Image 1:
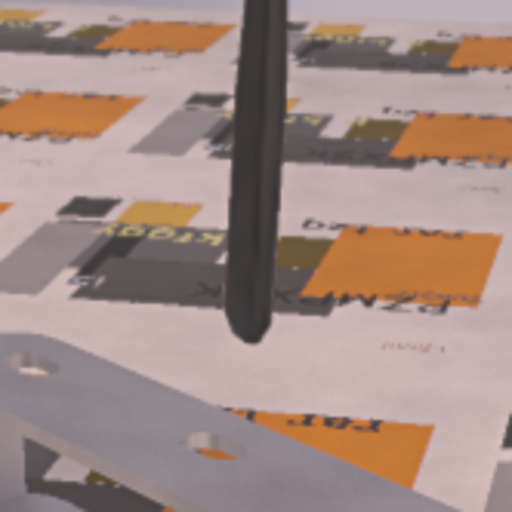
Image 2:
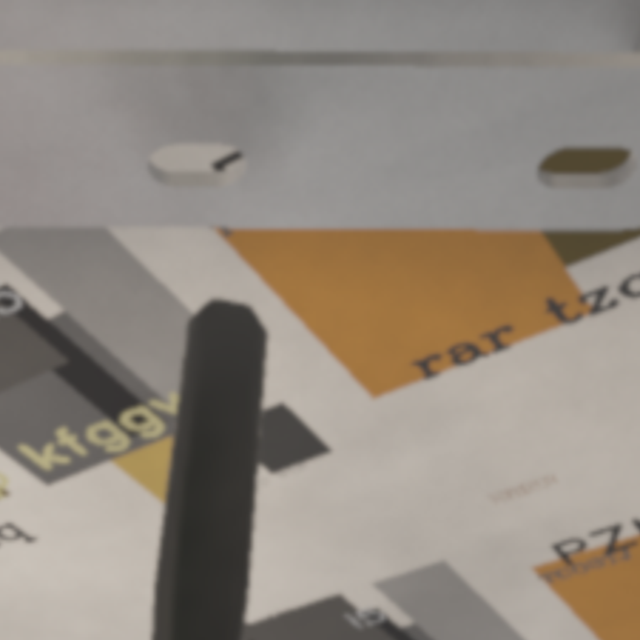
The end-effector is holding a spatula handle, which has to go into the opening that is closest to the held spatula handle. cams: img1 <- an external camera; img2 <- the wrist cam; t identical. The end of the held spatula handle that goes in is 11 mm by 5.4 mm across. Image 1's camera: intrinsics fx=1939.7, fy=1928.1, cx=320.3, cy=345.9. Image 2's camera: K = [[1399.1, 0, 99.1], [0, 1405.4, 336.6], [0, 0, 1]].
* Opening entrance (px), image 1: [214, 446]
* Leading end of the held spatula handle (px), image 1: [246, 336]
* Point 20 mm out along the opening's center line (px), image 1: [213, 336]
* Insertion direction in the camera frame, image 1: [-0.01, 0.94, 0.35]
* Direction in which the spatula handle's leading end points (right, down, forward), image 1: [-0.07, 0.89, 0.45]
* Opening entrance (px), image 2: [197, 166]
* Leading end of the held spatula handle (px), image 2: [229, 308]
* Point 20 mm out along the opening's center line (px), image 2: [202, 274]
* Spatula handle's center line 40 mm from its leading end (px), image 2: [204, 558]
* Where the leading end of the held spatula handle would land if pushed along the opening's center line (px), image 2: [224, 223]
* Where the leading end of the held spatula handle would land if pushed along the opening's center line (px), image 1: [246, 422]
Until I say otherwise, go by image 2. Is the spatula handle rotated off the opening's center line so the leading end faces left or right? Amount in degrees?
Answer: Right, 7°
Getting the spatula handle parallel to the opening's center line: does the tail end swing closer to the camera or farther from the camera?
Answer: Farther
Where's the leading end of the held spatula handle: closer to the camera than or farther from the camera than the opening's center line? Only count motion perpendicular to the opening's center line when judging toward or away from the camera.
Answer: Farther
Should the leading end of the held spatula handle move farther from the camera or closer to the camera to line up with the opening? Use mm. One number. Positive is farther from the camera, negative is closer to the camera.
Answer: -11.5
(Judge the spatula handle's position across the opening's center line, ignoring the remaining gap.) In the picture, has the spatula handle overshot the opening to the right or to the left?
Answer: It has overshot to the right.
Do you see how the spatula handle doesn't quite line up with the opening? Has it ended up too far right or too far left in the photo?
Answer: It's ended up too far right.
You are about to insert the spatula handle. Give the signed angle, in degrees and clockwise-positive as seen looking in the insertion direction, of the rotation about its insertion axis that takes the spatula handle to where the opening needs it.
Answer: -8°
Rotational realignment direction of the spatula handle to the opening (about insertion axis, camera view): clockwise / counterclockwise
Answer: counterclockwise
